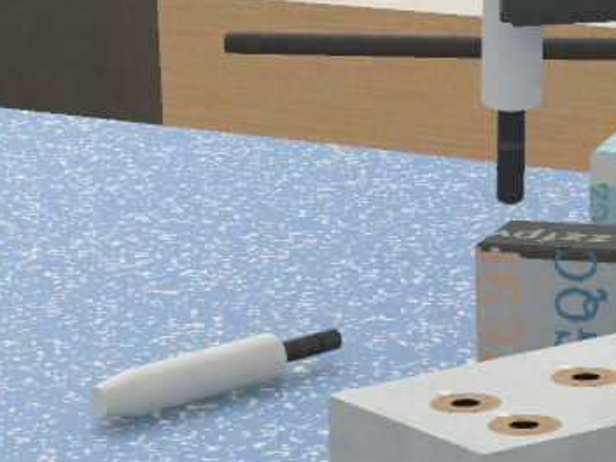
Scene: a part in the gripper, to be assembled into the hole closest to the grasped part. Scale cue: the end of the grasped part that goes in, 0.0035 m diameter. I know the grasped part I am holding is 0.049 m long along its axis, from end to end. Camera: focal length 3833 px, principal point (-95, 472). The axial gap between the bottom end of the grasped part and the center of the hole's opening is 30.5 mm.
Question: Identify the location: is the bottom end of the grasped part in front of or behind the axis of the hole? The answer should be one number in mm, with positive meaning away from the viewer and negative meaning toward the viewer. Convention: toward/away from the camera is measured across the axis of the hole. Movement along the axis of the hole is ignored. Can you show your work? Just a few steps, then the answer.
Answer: Tip at (510, 200), hole at (524, 425)
Gap along the axis ≈ 30.5 mm
Pushed straight in, it lands at (514, 430)
Its miss has a component of 5.3 px toward the viewer
Scale that way ≈ 2.19 px/mm
Offset = 5.3 / 2.19 = 2.4 mm
Final answer: -2.4

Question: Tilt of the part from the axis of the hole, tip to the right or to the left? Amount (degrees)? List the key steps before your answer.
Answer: Tip at (510, 200)
20 mm back along its center line: (512, 54)
If it were straight, that would be at (507, 45)
The difference has a component of 5.1 px to the right
At about 8.08 px/mm, that's 5.1 / 8.08 = 0.6 mm
Its top leans asin(0.6 / 20) = 2° that way, so its tip points to the left
Final answer: left, 2°

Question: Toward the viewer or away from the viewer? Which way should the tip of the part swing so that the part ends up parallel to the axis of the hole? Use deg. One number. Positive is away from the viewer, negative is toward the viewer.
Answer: -11

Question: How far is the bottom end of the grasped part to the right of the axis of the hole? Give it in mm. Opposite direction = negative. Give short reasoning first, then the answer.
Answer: Tip at (510, 200), hole at (524, 425)
Gap along the axis ≈ 30.5 mm
Pushed straight in, it lands at (514, 430)
Its miss has a component of 9.7 px to the left
Scale that way ≈ 7.79 px/mm
Offset = 9.7 / 7.79 = 1.2 mm
Final answer: -1.2

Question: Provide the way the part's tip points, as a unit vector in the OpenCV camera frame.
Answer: [0.06, 0.88, 0.47]

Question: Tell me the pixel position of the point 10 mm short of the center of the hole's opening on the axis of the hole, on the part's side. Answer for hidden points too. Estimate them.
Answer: (522, 351)
